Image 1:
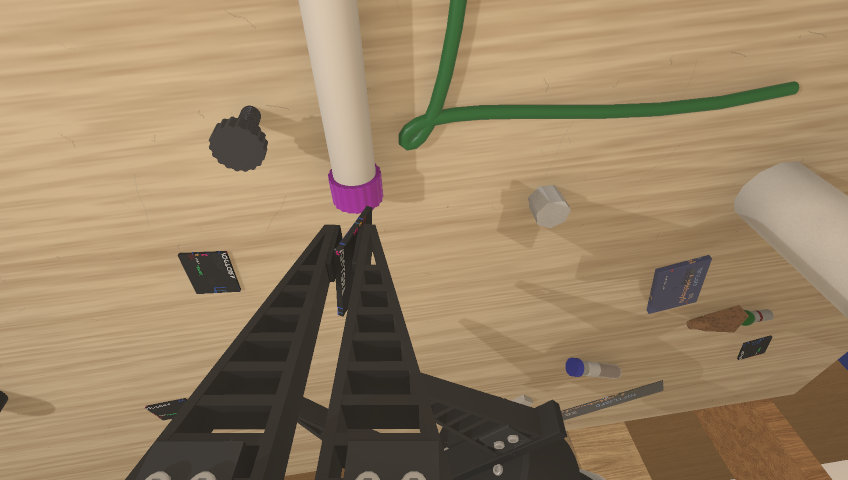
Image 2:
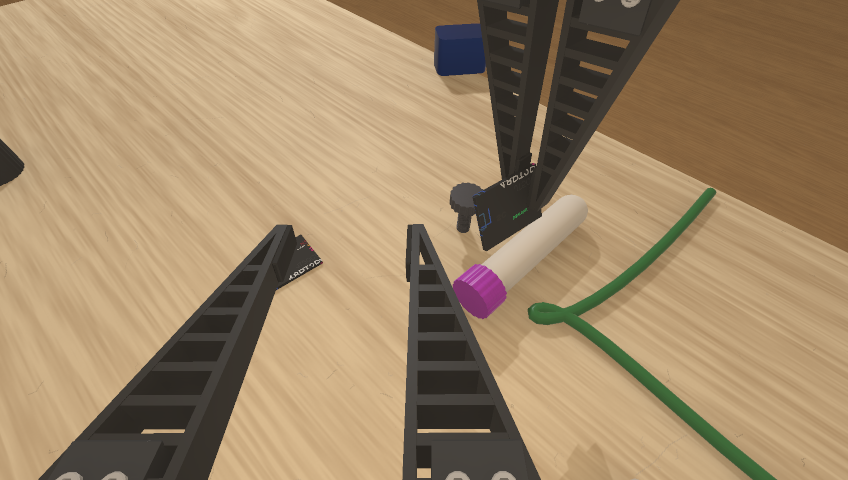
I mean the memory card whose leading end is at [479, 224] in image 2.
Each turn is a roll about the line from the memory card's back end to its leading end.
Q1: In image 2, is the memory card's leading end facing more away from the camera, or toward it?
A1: toward
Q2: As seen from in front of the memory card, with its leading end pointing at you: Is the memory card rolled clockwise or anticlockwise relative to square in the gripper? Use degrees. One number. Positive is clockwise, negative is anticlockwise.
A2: -17.9
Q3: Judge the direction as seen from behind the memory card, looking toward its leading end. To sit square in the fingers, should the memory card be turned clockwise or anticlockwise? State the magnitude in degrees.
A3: anticlockwise, 17.9°
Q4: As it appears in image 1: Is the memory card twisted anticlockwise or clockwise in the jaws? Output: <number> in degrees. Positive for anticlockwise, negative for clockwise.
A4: -17.9
